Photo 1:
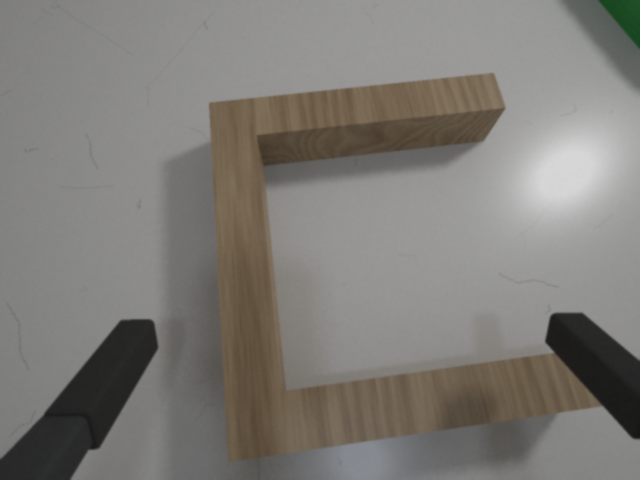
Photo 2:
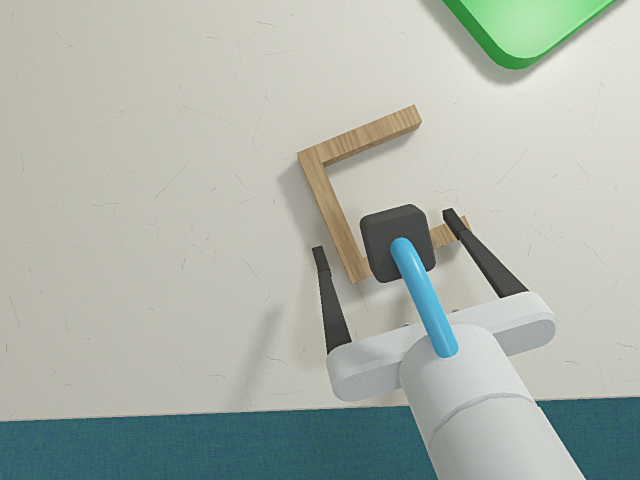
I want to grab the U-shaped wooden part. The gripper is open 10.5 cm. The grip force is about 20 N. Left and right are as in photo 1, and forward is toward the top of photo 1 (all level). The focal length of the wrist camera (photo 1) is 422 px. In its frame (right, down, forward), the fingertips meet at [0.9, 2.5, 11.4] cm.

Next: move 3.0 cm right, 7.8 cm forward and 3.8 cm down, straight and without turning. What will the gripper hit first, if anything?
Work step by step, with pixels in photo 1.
Path of the gripper's tip: [352, 331] to [411, 155]
Height above the table: 4.5 cm to 0.8 cm
After 4.6 cm, a finger hits the U-shaped wooden part at [216, 237].
Answer: The U-shaped wooden part

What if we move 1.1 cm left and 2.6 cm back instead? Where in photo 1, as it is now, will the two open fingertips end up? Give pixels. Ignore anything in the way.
[99, 439] and [521, 431]

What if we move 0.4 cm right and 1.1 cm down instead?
[184, 339] and [539, 333]
